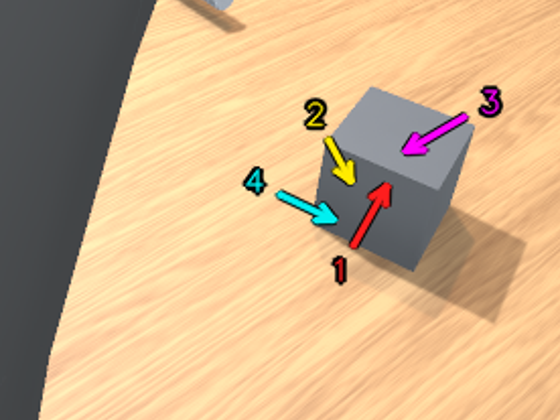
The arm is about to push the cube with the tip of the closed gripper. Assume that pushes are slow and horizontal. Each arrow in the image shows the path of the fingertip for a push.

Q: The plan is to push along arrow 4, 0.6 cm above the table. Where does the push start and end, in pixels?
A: From (279, 194) to (333, 219)

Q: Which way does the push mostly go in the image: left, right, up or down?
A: right

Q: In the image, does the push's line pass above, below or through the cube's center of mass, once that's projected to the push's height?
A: Below it

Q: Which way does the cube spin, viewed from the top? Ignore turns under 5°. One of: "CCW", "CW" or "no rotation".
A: CCW
